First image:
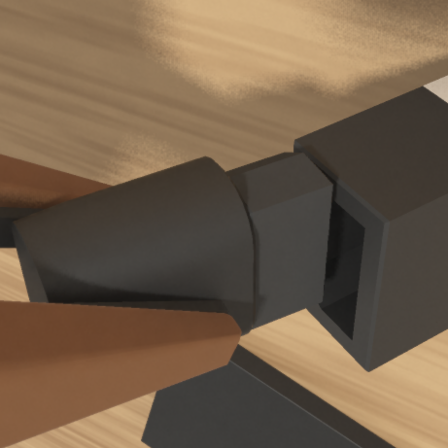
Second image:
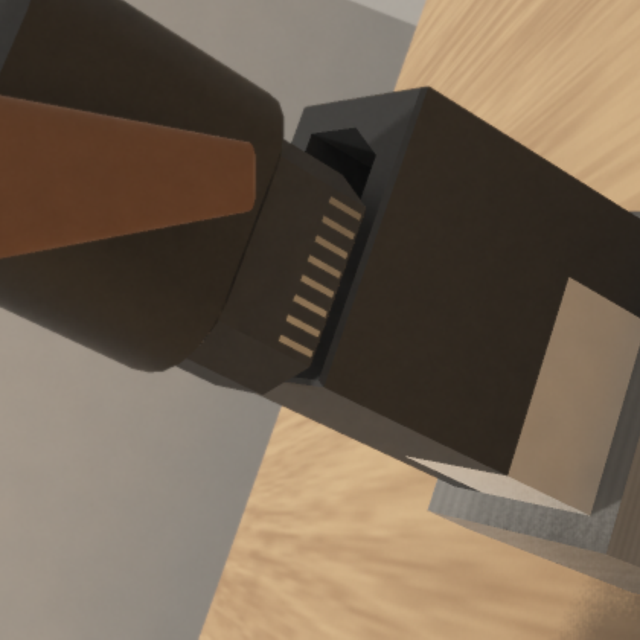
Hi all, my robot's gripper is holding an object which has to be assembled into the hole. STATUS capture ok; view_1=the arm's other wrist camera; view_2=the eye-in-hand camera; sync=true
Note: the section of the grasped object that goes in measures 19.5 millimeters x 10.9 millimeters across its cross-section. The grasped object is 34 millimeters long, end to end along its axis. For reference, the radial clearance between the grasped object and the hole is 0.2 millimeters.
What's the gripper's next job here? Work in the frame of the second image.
Tilt the object's tail end 5.6° to the far side, pivoting on its tip. Shift the object 4.3 mm toward the top of the picture and 4.7 mm to the far side. Then slide it straight in.
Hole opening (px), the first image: [330, 261]
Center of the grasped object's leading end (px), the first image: [305, 219]
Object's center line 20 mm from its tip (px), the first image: [158, 272]
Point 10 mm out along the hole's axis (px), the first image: [264, 293]
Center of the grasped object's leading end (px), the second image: [297, 283]
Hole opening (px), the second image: [310, 232]
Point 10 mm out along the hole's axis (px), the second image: [218, 182]
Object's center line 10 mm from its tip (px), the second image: [207, 233]
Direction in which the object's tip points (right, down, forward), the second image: [0.75, 0.43, 0.51]
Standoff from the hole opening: 1.6 mm
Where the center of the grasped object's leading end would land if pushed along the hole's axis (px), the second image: [312, 290]
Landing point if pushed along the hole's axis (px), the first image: [316, 214]
